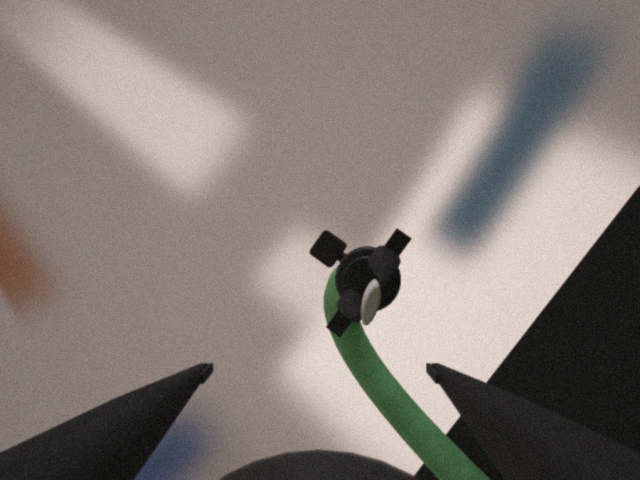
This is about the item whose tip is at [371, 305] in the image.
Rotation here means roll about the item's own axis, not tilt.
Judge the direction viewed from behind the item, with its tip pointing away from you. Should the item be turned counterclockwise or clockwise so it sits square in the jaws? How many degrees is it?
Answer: 18° counterclockwise
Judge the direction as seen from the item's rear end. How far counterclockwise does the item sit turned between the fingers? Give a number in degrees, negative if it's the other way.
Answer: -18
